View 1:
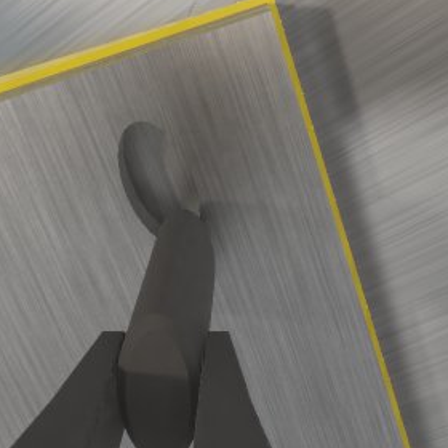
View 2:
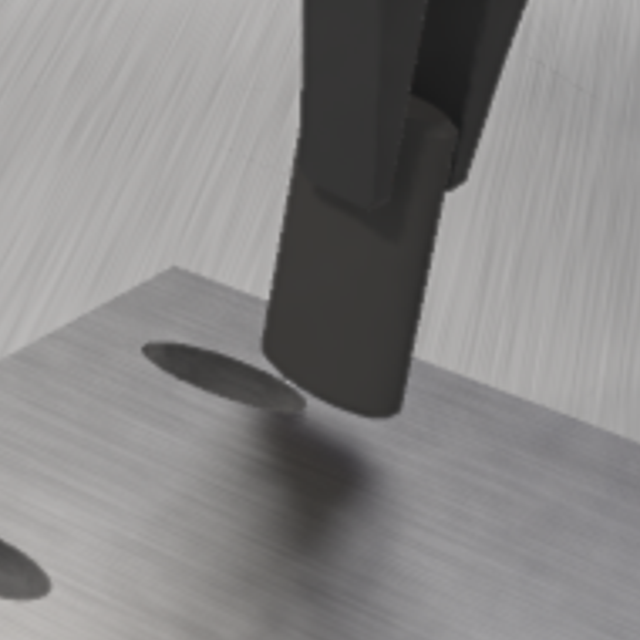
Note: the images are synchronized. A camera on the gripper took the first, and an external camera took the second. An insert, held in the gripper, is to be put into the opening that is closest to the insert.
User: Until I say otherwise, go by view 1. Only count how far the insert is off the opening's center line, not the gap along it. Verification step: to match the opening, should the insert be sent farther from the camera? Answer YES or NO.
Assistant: NO

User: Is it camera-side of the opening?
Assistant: No.

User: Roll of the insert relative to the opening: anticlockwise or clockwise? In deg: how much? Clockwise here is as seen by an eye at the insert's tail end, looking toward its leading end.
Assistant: Clockwise, 18°

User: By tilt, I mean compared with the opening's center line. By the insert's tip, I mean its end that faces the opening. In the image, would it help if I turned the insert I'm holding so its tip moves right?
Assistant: No

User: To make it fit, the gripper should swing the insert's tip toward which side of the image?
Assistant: Left

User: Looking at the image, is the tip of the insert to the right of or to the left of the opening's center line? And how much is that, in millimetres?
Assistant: Right, 6 mm

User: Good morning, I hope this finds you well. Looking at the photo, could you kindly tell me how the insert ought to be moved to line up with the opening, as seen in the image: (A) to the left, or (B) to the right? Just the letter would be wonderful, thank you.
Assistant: A

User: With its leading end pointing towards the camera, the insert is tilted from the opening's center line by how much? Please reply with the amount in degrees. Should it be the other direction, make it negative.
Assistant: 0

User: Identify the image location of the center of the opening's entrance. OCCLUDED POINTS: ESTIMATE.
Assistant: (159, 185)

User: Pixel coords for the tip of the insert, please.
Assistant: (184, 265)

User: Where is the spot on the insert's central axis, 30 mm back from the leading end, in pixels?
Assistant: (163, 372)

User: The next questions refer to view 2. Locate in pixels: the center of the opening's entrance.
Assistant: (223, 375)

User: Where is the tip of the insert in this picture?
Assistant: (327, 385)

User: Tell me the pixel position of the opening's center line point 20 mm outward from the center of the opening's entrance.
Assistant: (254, 217)

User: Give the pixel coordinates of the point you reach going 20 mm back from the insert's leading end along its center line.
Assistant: (358, 222)

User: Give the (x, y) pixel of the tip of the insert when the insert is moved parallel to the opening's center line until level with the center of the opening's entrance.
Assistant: (321, 415)

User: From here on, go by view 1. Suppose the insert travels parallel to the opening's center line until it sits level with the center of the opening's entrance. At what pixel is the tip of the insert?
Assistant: (186, 255)
